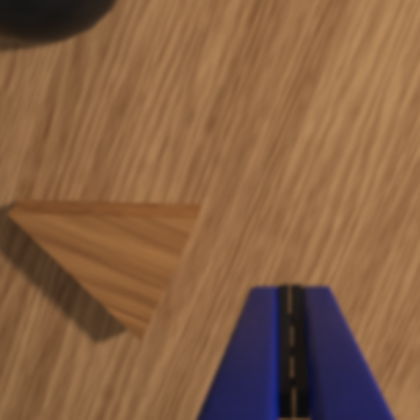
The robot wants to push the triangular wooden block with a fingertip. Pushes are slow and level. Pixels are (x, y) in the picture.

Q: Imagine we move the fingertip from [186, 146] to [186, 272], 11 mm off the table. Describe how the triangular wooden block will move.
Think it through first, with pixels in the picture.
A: In the picture, it goes mostly down.
The center of mass is at [119, 251].
The push's line passes right of the center of mass.
Pushing down, right of the center of mass, turns it clockwise.
Answer: It slides, and turns clockwise by about 40° (seen from above).
